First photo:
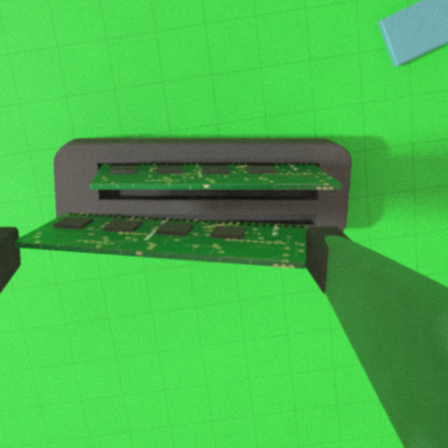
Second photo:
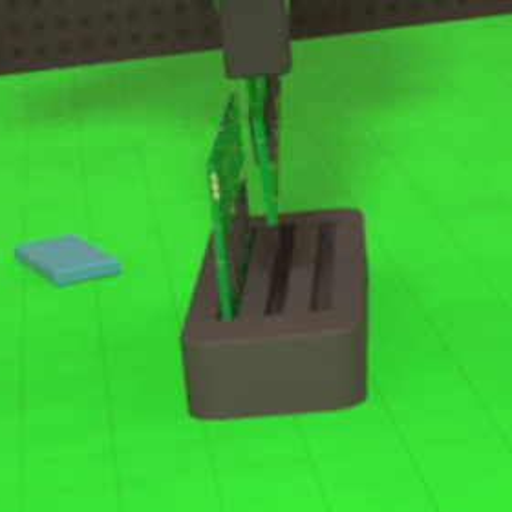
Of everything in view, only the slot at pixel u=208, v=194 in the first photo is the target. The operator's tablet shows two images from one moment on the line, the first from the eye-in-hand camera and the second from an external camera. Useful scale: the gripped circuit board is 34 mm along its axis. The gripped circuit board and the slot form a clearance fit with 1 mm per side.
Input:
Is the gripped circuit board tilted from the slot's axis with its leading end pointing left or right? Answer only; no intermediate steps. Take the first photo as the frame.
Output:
Right
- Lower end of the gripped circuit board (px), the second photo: (275, 142)
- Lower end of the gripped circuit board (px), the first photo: (181, 221)
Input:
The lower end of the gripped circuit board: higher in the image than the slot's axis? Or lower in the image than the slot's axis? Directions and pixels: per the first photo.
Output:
Lower
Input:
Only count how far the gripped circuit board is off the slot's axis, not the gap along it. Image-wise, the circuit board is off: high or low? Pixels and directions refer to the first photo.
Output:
Low
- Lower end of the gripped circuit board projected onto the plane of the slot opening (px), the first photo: (179, 200)
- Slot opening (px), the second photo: (280, 265)
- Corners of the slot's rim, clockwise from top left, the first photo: (98, 189), (318, 189), (317, 200), (99, 200)
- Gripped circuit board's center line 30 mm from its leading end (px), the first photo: (154, 249)
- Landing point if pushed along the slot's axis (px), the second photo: (288, 276)
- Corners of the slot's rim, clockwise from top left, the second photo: (279, 223), (296, 222), (282, 314), (263, 315)
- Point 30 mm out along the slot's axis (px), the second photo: (266, 112)
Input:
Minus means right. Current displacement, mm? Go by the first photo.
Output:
9.4 mm
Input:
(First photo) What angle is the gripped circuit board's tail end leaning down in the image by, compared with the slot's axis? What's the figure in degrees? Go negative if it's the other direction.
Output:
-2
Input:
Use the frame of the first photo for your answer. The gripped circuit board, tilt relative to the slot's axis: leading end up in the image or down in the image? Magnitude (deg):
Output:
Down, 2°
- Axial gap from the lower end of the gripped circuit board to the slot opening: 26.0 mm
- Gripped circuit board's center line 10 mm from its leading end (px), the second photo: (268, 92)
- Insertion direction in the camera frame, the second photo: [0.11, 0.91, 0.40]
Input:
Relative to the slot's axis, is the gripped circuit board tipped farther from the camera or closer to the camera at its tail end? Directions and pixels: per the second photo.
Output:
Closer
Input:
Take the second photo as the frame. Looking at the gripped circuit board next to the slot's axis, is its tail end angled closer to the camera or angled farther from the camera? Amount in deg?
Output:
Closer, 13°
